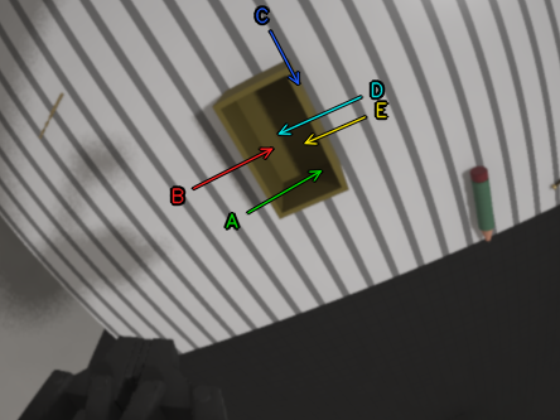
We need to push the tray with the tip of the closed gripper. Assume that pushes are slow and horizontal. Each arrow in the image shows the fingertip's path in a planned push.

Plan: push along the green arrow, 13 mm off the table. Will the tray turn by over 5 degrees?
Yes
